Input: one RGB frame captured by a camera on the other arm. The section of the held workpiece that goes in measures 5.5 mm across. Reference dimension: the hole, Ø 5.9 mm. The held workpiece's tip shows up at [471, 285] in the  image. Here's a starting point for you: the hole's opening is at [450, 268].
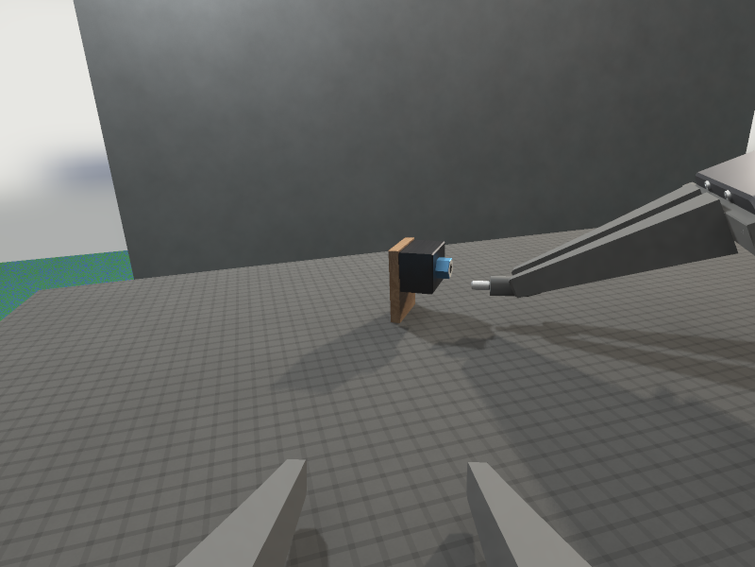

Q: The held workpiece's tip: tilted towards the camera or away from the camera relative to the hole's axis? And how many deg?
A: 9 degrees towards
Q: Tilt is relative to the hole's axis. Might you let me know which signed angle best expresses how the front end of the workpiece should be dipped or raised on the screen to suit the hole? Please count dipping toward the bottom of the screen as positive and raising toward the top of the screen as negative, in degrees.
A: -3°
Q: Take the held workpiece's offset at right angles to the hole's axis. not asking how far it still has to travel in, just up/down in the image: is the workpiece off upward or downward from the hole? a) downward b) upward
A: a
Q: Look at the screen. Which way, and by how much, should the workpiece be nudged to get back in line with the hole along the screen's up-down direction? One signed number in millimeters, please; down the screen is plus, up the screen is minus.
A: -9.0 mm
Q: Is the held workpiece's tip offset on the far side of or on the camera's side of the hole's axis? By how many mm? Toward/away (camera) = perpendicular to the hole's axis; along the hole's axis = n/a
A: Hard to tell from this view: somewhere between 3.0 mm to the camera's side and 10.0 mm to the far side. I'd look again from closer, or from another side.
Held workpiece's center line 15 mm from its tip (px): [497, 285]
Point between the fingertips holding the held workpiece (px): [513, 282]
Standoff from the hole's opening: 12.0 mm
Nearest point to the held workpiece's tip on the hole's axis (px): [470, 269]
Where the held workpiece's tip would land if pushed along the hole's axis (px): [451, 283]
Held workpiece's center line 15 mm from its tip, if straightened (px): [497, 287]
